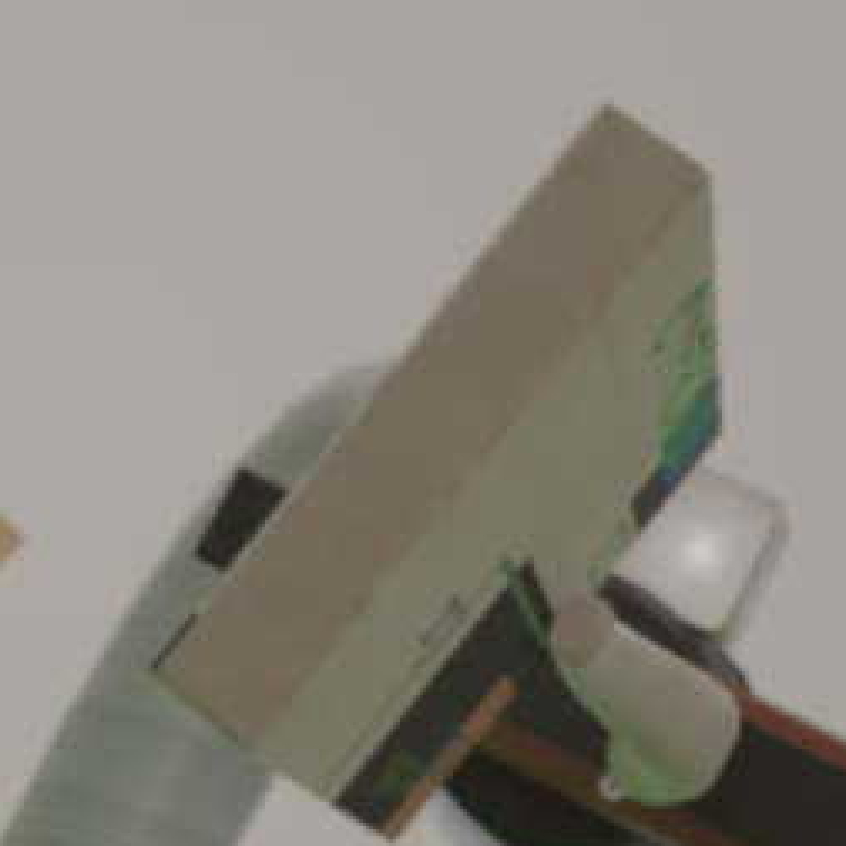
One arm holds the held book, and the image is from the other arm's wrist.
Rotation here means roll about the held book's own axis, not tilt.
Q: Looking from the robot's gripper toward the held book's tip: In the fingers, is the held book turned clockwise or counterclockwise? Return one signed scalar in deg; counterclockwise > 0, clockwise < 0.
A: 11

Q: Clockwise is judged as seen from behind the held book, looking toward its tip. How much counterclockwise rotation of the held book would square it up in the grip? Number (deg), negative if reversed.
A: -11

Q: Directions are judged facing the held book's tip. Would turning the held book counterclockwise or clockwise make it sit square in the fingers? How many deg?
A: Counterclockwise, 11°

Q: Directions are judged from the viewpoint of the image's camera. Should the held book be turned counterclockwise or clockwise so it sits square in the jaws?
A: Counterclockwise
